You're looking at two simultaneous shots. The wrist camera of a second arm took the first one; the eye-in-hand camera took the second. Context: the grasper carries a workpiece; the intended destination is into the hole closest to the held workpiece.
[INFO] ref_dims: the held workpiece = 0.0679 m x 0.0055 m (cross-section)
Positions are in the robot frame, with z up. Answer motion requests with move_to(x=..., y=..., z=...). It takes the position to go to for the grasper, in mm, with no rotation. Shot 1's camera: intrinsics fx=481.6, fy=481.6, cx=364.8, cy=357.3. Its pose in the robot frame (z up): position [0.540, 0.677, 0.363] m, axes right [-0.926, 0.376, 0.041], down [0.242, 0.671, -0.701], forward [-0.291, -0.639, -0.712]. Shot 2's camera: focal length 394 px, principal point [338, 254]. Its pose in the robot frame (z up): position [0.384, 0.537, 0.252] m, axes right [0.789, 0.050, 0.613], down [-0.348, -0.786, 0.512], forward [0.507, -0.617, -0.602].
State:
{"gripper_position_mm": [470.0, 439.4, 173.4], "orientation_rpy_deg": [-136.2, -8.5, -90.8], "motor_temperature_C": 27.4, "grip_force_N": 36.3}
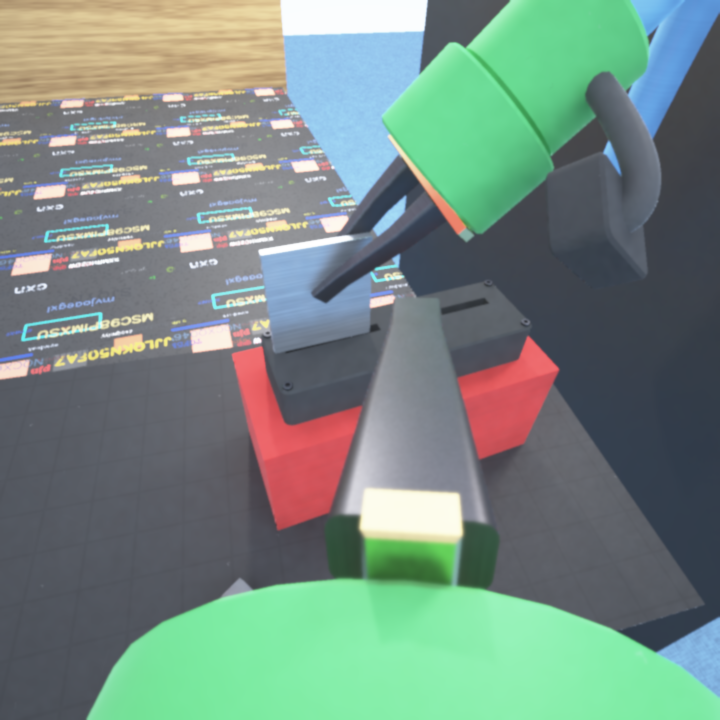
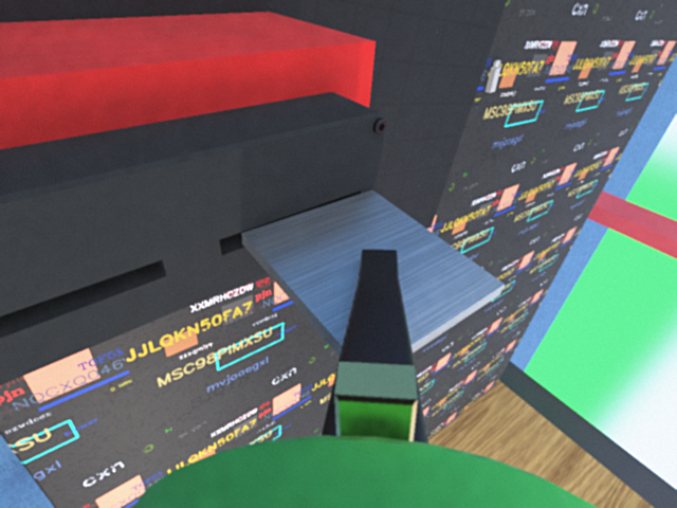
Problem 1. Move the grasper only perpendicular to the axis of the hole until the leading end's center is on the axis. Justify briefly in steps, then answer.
Now at [470.0, 439.4, 173.4]
Move by [-7.8, -0.3, 0.0]
x: 470.0 - 7.8 = 462.2
y: 439.4 - 0.3 = 439.1
z: 173.4 + 0.0 = 173.4
So: move_to(x=462.2, y=439.1, z=173.4)
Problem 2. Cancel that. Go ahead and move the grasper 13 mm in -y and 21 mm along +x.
move_to(x=491.0, y=426.4, z=173.4)
